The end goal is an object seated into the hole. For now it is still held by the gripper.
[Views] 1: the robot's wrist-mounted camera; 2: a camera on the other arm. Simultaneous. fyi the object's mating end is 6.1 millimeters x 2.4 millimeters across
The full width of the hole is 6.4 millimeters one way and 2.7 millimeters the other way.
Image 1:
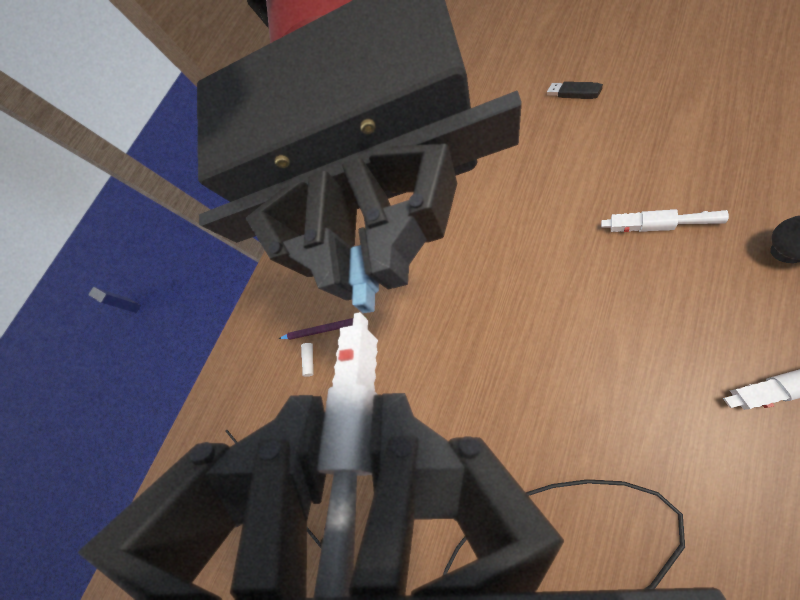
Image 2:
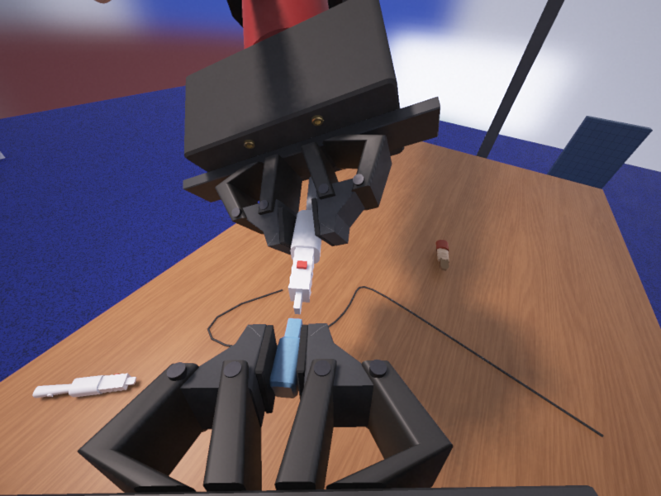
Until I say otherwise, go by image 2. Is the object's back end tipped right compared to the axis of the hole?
No
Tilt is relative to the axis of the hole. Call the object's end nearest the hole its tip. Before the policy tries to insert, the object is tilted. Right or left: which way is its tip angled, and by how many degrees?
Right, 3 degrees
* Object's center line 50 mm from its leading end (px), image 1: (344, 482)
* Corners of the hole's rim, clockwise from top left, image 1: (356, 305), (363, 304), (370, 311), (363, 312)
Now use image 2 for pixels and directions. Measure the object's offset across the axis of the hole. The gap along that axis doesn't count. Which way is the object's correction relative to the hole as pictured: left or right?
Right
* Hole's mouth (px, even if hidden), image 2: (296, 324)
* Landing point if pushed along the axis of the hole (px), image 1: (361, 306)
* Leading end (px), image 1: (361, 317)
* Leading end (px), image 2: (297, 311)
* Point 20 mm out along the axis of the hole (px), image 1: (362, 363)
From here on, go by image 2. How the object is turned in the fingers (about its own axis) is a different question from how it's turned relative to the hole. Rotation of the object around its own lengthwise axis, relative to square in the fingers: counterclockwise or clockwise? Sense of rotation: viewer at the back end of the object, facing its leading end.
Counterclockwise
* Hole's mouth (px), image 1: (363, 308)
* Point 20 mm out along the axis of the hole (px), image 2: (304, 283)
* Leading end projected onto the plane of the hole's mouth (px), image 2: (295, 320)
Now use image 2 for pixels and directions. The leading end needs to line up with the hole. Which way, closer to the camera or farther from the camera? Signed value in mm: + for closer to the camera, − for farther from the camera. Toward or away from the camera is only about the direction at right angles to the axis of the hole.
-2.3
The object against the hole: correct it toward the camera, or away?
away
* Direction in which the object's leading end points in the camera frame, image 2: [-0.06, 0.80, -0.60]
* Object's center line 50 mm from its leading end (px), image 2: (310, 216)
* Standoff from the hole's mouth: 4.2 mm
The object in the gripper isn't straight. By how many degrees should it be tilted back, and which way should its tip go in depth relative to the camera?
9°, tip toward the camera
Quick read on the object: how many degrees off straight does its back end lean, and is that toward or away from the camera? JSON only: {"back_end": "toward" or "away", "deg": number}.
{"back_end": "toward", "deg": 9}
